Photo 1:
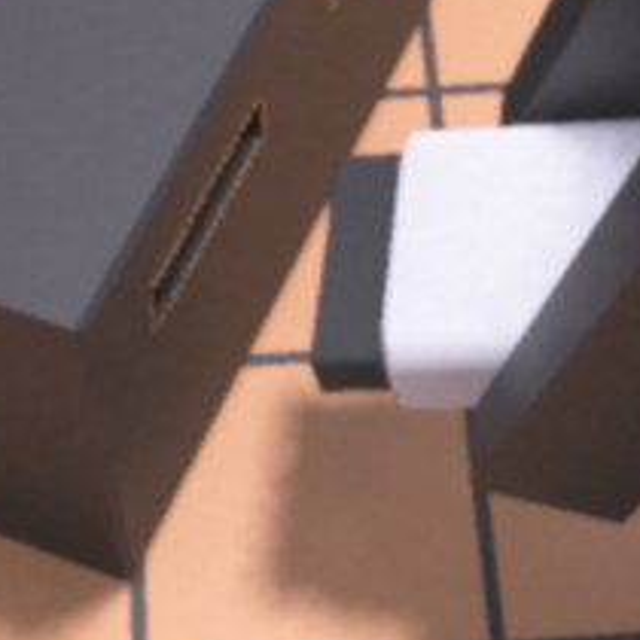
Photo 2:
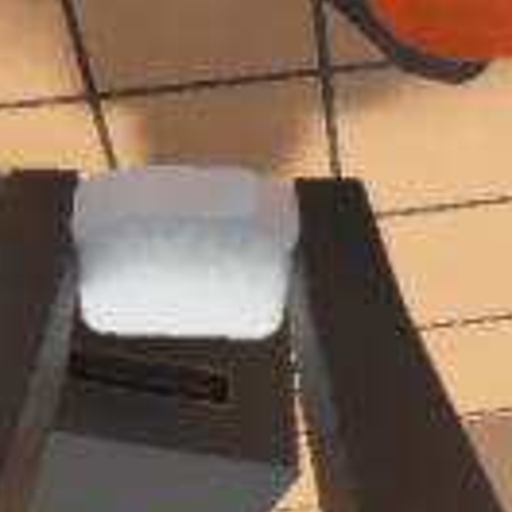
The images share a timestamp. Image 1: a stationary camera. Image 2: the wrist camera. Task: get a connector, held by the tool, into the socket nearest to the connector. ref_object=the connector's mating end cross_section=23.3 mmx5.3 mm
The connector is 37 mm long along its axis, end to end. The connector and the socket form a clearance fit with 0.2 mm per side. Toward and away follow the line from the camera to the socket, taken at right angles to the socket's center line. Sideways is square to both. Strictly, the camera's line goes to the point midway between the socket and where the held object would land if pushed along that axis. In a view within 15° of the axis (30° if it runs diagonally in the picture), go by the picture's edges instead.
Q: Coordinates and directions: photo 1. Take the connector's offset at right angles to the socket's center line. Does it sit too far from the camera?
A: Yes.
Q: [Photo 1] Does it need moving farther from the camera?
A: No.
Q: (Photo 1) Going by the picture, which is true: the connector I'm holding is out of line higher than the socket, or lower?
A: lower
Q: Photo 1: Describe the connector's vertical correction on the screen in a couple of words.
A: Move it up
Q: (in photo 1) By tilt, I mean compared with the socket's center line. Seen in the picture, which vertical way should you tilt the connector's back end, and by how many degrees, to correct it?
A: Down, 20.4°
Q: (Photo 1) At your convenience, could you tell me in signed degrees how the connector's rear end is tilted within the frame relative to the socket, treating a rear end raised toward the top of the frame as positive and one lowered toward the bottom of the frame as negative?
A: +20.4°
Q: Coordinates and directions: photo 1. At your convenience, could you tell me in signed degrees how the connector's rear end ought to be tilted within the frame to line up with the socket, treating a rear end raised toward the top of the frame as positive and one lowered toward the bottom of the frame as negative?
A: -20.4°
